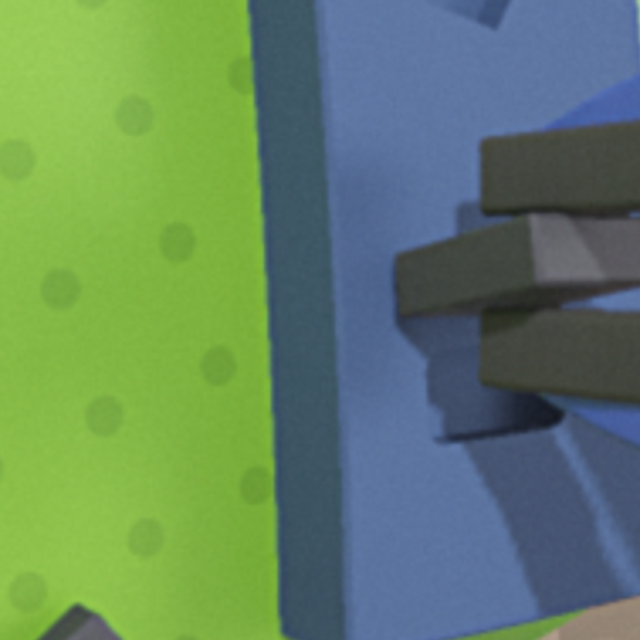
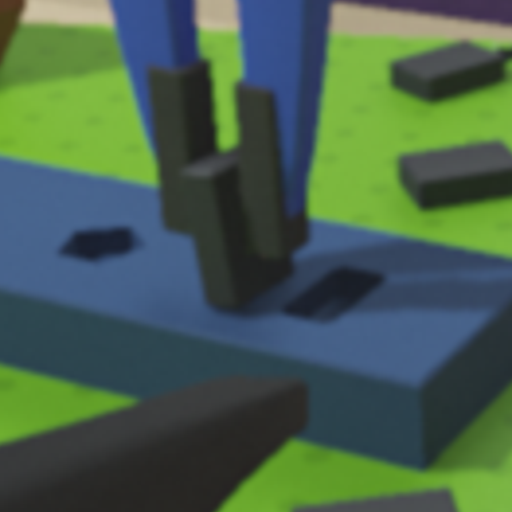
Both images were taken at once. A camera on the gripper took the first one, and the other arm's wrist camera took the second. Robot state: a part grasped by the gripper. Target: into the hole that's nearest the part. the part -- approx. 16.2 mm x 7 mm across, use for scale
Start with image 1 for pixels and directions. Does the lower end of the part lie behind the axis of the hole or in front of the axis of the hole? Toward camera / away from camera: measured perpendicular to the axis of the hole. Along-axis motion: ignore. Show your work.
Image 1: leading end at (454, 285), hole at (498, 390)
Image 2: leading end at (251, 291), hole at (334, 294)
Let g be the gap along the axis, d the offset away from image 1's camera, and s the offset downward in image 1
s ≈ -11.0 mm
In image 1 it looks -6.2 mm out along the axis: 0.61 g + 0.79 d + 0.04 s = -6.2
In image 2 it looks 1.4 mm out along the axis: 0.89 g + 0.34 d - 0.3 s = 1.4
Solving: g = 0.9 mm, d = -8.0 mm
So: In front

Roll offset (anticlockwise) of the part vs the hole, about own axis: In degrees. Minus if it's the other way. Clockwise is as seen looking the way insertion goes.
-4

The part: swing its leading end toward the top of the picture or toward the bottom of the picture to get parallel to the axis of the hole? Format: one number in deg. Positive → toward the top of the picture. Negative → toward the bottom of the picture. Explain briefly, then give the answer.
Leading end at (454, 285)
20 mm back along its center line: (575, 255)
If it were straight, that would be at (571, 288)
The difference has a component of 33.6 px toward the top of the picture
At about 10.32 px/mm, that's 33.6 / 10.32 = 3.3 mm
Its rear end leans asin(3.3 / 20) = 9° that way, so its leading end points toward the bottom of the picture
So: 9

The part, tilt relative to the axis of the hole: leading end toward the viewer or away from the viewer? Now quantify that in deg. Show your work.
Leading end at (454, 285)
20 mm back along its center line: (575, 255)
If it were straight, that would be at (571, 288)
The difference has a component of 4.0 px away from the viewer
At about 7.73 px/mm, that's 4.0 / 7.73 = 0.5 mm
Its rear end leans asin(0.5 / 20) = 1° that way, so its leading end points toward the viewer
So: 1° toward

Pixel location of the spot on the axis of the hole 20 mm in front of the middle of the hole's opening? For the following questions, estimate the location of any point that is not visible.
(615, 404)

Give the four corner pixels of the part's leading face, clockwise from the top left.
(396, 258), (504, 259), (509, 310), (400, 312)

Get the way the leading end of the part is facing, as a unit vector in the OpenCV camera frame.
[-0.33, 0.16, 0.93]

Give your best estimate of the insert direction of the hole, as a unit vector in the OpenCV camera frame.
[-0.29, 0.00, 0.96]

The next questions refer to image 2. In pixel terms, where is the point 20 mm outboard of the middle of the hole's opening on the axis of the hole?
(327, 183)

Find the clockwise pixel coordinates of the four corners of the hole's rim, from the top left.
(274, 313), (338, 264), (391, 275), (330, 325)

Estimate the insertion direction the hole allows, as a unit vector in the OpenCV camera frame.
[0.01, 0.91, 0.40]

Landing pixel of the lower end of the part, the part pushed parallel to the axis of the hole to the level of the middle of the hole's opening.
(252, 296)

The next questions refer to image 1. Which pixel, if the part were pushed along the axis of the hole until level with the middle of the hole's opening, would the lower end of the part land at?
(449, 285)
